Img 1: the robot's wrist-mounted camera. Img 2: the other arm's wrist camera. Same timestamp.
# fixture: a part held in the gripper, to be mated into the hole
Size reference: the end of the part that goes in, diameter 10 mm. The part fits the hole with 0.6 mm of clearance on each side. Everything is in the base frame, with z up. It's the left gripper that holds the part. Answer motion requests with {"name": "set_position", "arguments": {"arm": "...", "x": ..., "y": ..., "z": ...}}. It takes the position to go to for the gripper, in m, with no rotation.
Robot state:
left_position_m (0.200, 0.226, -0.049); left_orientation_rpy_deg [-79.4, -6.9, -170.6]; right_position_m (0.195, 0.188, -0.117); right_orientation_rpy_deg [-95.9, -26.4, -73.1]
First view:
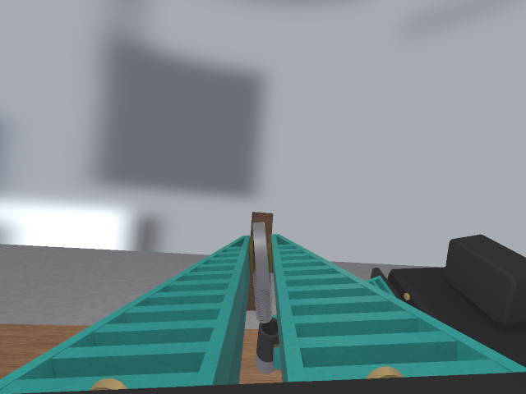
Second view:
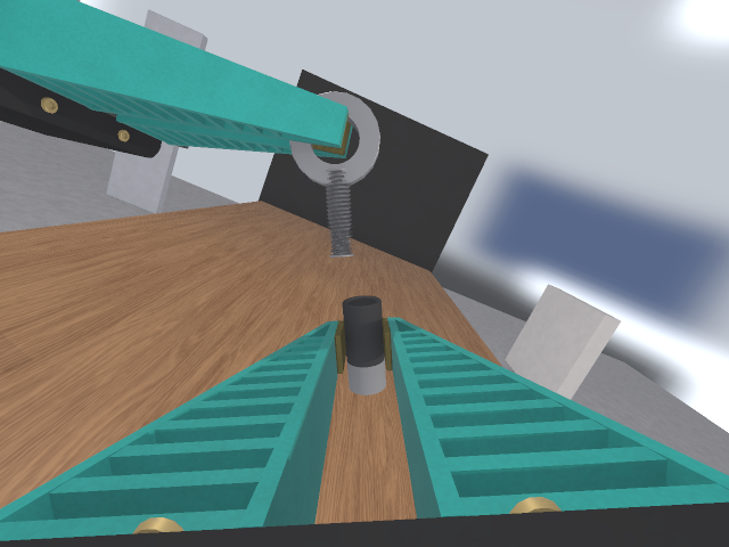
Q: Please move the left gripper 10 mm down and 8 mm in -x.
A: {"name": "set_position", "arguments": {"arm": "left", "x": 0.192, "y": 0.226, "z": -0.059}}
